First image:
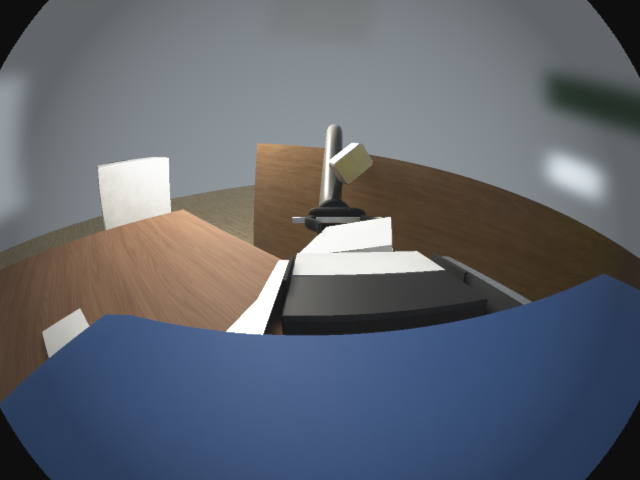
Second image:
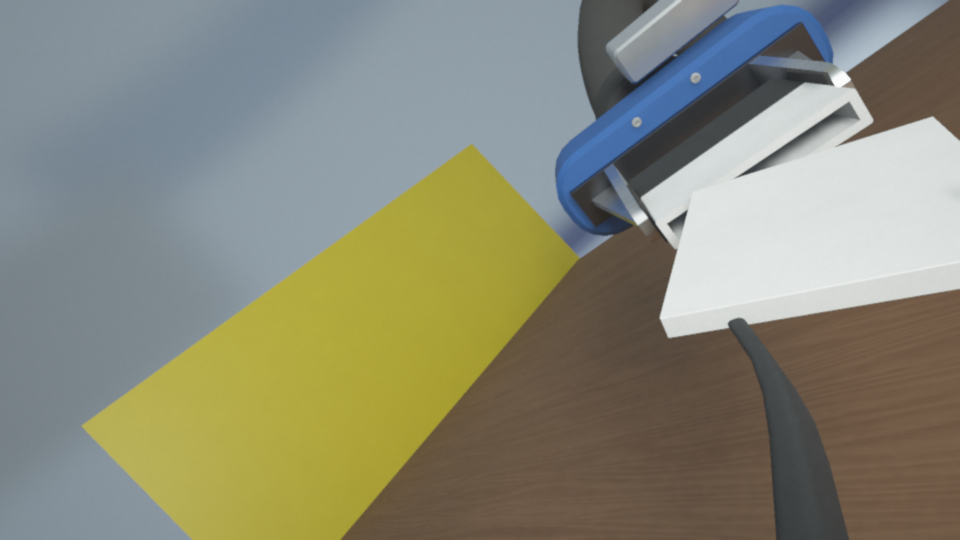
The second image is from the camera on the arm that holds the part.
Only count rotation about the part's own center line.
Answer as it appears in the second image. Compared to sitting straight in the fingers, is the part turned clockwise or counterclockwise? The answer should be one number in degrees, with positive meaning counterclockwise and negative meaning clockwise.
-14

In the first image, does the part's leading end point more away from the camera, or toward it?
Toward

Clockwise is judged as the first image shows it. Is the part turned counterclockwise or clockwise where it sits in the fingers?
Counterclockwise

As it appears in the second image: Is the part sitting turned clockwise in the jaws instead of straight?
Yes

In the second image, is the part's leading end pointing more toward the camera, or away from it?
Away
